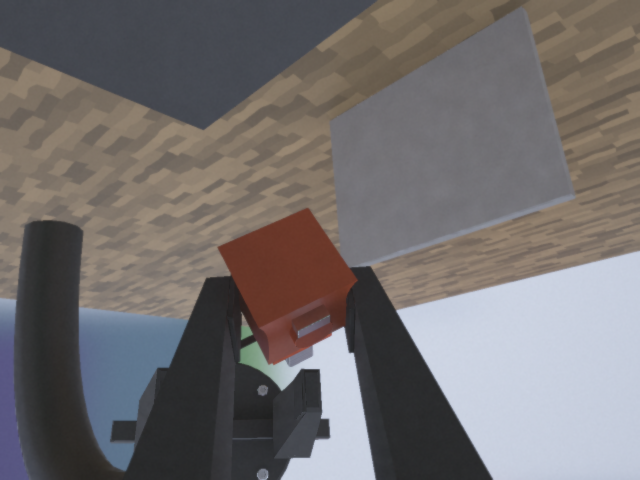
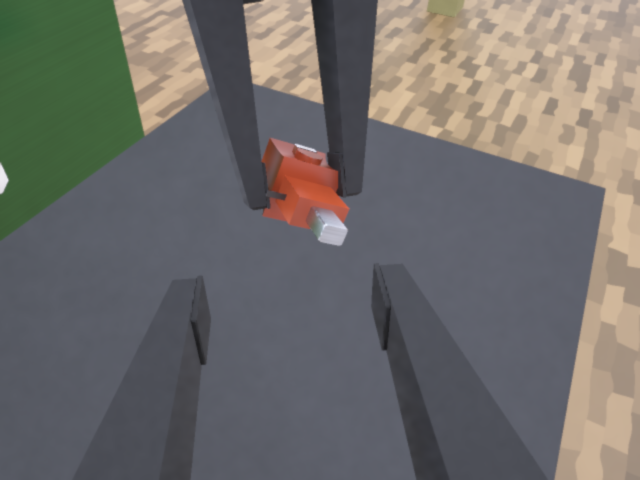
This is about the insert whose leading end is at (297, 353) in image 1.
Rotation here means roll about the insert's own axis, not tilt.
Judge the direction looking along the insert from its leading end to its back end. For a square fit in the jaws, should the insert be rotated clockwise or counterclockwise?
counterclockwise
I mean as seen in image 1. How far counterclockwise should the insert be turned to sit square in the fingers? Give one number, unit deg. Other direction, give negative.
-23
